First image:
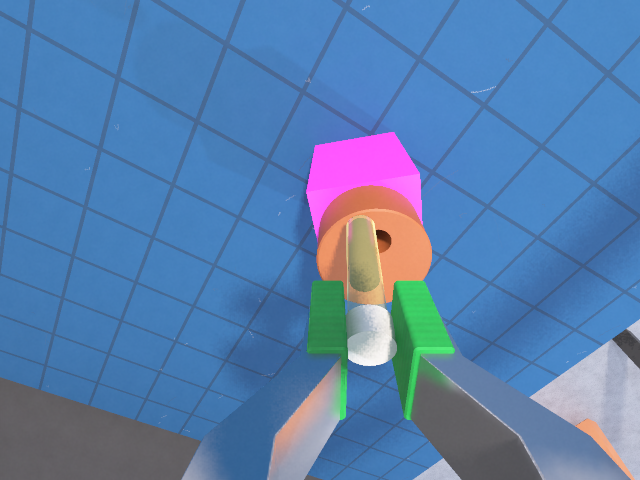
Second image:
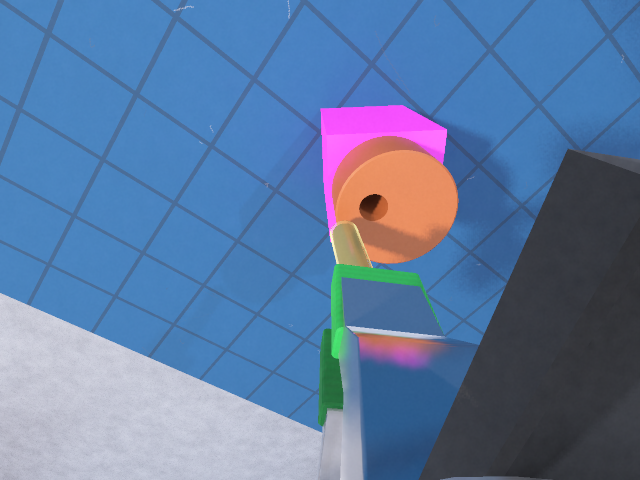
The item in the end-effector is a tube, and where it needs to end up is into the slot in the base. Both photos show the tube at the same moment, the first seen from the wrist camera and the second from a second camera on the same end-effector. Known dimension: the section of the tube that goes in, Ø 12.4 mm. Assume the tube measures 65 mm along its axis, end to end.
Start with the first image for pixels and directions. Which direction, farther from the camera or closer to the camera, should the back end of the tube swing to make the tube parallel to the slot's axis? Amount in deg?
3.4° closer
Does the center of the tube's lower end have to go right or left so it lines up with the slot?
Right
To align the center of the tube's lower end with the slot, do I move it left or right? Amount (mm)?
6.5 mm right
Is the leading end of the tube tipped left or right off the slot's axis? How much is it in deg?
1.8° right
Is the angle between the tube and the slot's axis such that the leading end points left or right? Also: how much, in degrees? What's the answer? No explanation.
1.8° right
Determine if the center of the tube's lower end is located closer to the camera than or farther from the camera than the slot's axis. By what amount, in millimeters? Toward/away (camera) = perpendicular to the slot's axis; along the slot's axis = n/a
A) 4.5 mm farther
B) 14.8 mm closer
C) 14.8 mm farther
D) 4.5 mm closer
B
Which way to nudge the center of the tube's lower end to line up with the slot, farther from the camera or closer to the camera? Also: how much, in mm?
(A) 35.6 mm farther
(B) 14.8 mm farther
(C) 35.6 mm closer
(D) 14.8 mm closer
B
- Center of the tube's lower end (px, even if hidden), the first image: [360, 226]
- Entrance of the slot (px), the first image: [377, 241]
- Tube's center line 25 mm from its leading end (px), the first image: [363, 261]
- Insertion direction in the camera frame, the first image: [0.02, -0.50, 0.87]
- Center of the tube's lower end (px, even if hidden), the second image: [343, 232]
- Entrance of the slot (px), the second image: [373, 207]
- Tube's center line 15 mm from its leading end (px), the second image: [349, 249]
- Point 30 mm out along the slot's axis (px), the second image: [387, 239]
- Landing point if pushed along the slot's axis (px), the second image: [341, 223]
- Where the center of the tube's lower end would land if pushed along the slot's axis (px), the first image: [359, 217]
